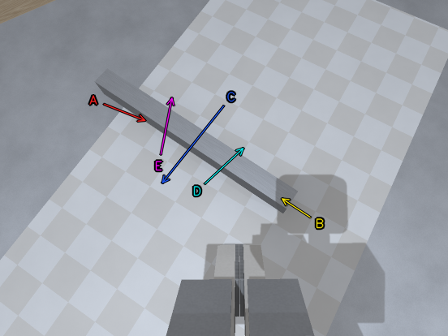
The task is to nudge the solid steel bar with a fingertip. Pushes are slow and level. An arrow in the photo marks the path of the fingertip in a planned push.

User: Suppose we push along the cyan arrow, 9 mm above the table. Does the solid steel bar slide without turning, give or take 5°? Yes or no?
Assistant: No
